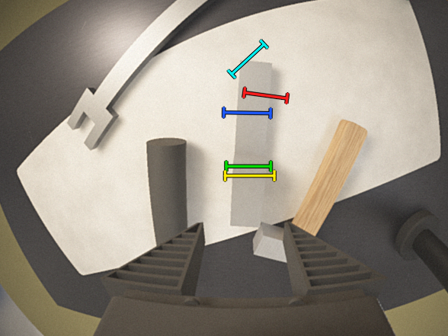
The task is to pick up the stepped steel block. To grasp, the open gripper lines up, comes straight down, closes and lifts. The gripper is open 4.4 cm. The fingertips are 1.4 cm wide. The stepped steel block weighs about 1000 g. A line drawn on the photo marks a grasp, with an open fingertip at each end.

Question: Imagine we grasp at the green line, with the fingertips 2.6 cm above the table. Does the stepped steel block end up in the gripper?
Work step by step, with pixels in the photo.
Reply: Open fingertips: [226, 166] and [270, 166]
Way in: clear.
The fingers overlap it by 1.7 cm from their tips.
Width at the pads: 3.1 cm
Once gripped, the pads press on it head-on.
Weight: about 1000 g
Center of mass: [248, 163], 0.0 cm horizontally from the middle of where it's gripped
The pads can hold that.
Answer: Yes.
